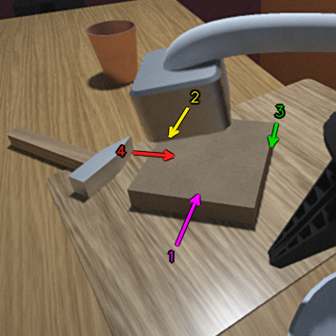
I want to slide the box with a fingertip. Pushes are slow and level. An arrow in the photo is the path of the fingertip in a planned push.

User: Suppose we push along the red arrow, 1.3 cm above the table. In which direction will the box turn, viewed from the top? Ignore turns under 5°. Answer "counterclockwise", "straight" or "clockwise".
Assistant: straight
